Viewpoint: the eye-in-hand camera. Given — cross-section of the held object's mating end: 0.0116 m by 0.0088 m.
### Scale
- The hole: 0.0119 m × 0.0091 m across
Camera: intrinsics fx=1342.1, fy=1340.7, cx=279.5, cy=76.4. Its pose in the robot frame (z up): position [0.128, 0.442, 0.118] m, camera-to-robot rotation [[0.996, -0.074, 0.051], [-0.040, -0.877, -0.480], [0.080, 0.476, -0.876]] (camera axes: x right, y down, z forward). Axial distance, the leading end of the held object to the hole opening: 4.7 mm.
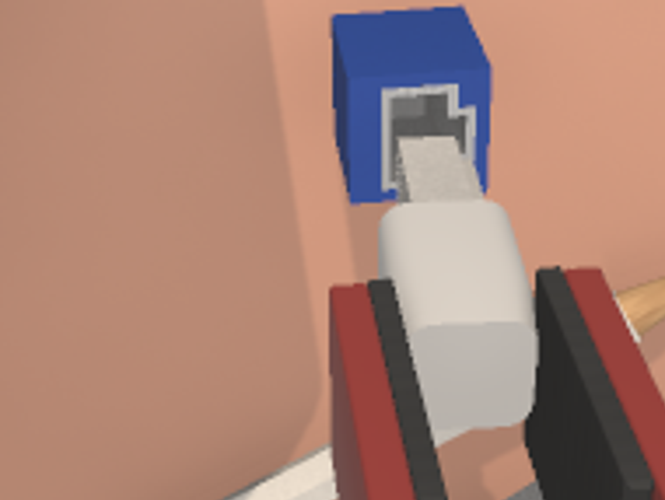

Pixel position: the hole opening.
(419, 137)

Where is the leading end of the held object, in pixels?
(424, 178)

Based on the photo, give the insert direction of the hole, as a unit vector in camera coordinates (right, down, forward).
[-0.08, -0.48, 0.88]

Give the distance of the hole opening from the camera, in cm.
16.2 cm

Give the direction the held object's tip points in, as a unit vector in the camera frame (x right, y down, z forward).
[-0.03, -0.48, 0.88]

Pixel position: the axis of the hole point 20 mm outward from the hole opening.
(451, 234)

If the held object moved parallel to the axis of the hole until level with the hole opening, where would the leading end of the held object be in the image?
(418, 157)

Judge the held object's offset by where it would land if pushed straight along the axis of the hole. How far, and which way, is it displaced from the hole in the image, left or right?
0.9 mm left

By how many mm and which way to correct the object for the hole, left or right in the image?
0.9 mm right

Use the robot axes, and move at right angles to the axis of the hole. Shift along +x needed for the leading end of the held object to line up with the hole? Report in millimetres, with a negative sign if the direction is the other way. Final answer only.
0.1

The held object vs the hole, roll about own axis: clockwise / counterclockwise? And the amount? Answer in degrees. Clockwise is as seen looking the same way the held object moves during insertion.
clockwise, 1°

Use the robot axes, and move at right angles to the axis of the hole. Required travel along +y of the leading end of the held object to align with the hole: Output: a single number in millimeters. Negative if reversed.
2.7

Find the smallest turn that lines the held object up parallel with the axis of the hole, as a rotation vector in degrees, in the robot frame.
[0, 3, 0]

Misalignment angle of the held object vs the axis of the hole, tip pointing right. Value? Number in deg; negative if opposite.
3

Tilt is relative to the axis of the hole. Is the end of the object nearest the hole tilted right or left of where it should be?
right

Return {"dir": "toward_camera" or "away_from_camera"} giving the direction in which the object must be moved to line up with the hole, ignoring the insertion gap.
{"dir": "toward_camera"}

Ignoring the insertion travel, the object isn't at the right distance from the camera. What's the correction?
Bring it closer to the camera.
